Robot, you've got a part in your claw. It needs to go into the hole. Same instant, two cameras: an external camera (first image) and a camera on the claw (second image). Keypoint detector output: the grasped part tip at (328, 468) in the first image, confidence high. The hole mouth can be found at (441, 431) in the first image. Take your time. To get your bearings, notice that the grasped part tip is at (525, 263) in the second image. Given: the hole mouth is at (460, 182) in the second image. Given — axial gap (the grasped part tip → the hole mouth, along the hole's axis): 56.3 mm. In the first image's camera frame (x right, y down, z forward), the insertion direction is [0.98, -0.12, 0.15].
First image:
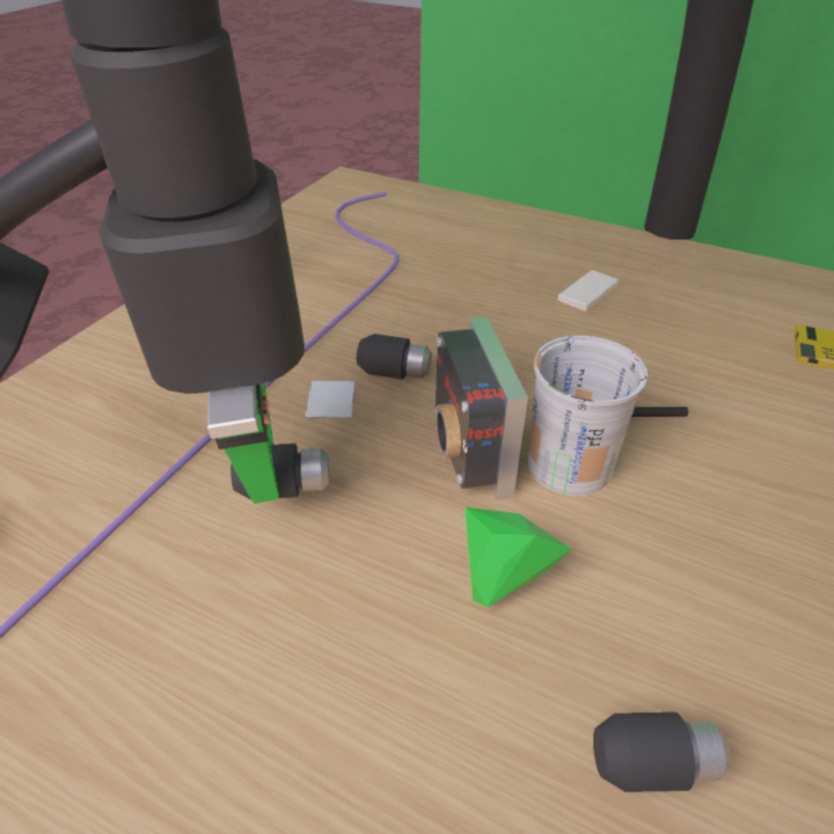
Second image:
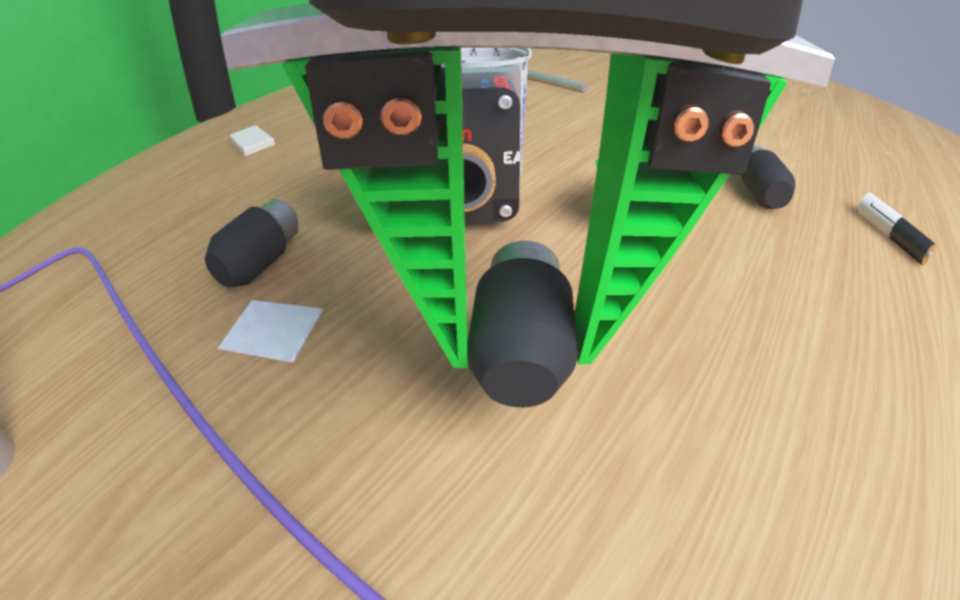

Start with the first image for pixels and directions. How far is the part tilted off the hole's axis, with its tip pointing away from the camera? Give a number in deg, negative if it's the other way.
-5.3
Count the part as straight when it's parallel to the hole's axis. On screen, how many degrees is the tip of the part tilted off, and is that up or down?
4.4°, down
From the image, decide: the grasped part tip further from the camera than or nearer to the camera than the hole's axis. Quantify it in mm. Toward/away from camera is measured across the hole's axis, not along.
nearer, 16 mm
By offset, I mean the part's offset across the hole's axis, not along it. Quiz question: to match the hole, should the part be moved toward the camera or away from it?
Away from it
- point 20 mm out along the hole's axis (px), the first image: (400, 436)
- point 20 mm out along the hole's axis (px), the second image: (459, 209)
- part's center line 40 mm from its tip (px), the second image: (520, 379)
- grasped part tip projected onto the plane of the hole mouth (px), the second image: (510, 171)
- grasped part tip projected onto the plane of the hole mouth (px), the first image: (450, 452)
